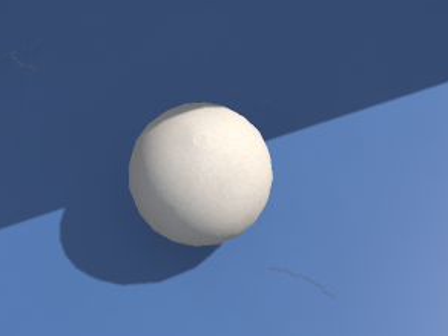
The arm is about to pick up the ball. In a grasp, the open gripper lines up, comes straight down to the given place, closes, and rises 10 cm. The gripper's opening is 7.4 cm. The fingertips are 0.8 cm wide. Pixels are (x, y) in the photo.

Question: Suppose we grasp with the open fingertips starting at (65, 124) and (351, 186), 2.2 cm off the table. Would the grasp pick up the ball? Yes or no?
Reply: Yes
